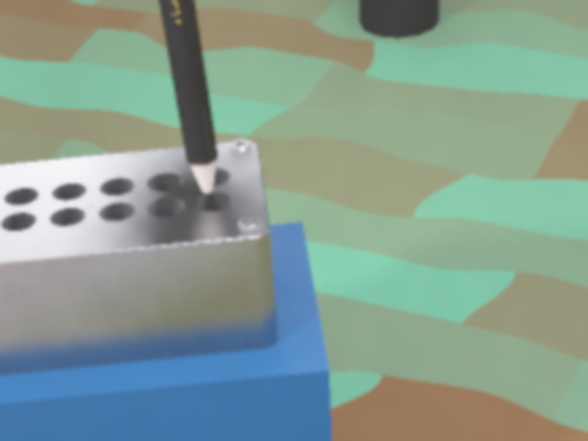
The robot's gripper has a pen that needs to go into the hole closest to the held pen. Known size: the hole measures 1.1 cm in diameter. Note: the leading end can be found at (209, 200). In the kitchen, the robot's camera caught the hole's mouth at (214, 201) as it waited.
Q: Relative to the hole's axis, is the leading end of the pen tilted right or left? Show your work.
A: Leading end at (209, 200)
50 mm back along its center line: (183, 39)
If it were straight, that would be at (191, 35)
The difference has a component of 8.7 px left
At about 3.74 px/mm, that's 8.7 / 3.74 = 2.3 mm
Its back end leans asin(2.3 / 50) = 3° that way, so its leading end points right
=> Right
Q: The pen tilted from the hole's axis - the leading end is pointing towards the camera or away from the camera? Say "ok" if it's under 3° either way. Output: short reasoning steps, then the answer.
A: Leading end at (209, 200)
50 mm back along its center line: (183, 39)
If it were straight, that would be at (191, 35)
The difference has a component of 2.6 px towards the camera
At about 1.6 px/mm, that's 2.6 / 1.6 = 1.6 mm
Its back end leans asin(1.6 / 50) = 2° that way, so its leading end points away from the camera
=> ok
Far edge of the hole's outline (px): (213, 192)
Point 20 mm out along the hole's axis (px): (208, 139)
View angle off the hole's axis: 60°
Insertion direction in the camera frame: [0.07, 0.71, 0.70]
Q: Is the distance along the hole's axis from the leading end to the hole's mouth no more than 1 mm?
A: Yes
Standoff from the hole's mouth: 0.2 mm
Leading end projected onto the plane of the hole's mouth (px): (209, 201)
